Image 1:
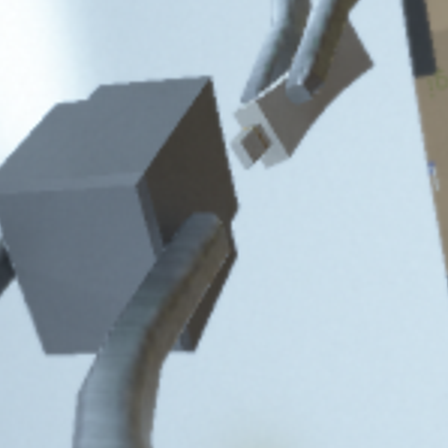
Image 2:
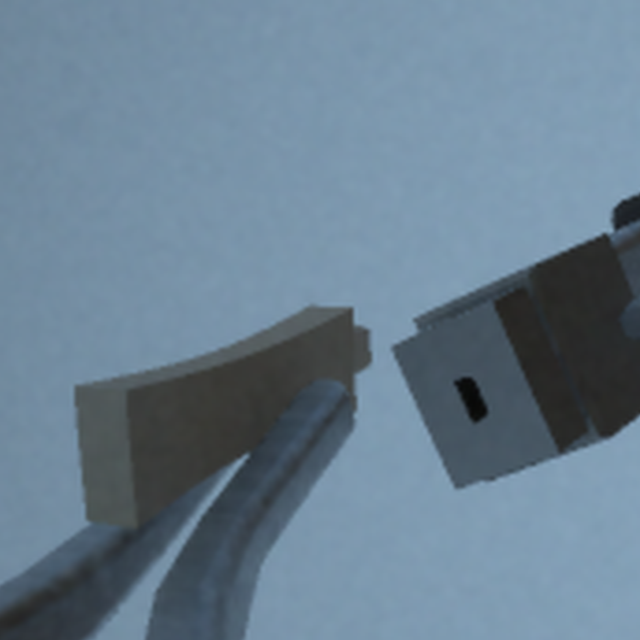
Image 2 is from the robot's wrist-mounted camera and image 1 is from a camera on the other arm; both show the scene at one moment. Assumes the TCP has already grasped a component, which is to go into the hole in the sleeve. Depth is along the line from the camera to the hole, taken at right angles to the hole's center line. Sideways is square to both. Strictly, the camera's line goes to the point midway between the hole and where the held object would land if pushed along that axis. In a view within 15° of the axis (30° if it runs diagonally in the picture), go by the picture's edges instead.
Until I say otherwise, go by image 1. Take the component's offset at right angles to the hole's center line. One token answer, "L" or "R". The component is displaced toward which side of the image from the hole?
R
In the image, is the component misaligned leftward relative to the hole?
No
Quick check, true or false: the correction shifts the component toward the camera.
True
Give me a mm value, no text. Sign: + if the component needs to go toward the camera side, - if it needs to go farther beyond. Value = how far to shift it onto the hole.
5.2
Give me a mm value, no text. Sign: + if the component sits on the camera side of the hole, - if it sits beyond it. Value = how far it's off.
-5.2
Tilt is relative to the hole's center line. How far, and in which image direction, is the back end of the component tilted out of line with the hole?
9° to the right
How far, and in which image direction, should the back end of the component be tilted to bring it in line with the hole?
9° to the left
